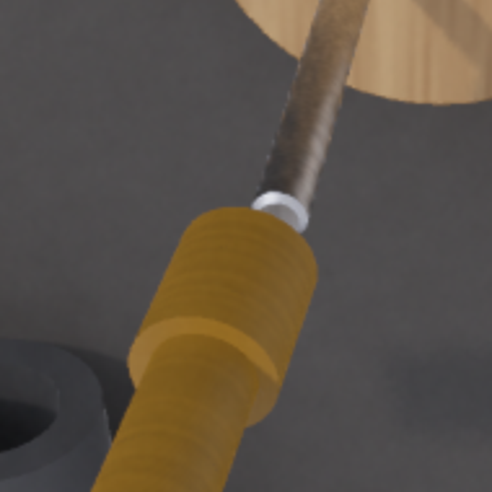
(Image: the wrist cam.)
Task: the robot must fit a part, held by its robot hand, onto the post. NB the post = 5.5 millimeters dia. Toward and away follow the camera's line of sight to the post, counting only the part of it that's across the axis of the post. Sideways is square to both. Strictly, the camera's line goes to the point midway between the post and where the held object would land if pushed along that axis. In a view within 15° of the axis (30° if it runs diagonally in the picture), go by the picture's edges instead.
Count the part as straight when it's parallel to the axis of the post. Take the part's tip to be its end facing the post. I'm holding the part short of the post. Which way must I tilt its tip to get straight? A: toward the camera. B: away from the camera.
A
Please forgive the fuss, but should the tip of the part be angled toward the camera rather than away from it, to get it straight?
Yes
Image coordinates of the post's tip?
(278, 219)
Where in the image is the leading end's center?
(249, 262)
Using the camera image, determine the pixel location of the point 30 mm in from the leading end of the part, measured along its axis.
(168, 466)
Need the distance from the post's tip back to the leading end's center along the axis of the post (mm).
7.2 mm
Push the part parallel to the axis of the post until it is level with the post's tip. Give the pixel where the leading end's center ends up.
(263, 218)
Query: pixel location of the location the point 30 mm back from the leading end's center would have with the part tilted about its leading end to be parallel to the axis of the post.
(182, 477)
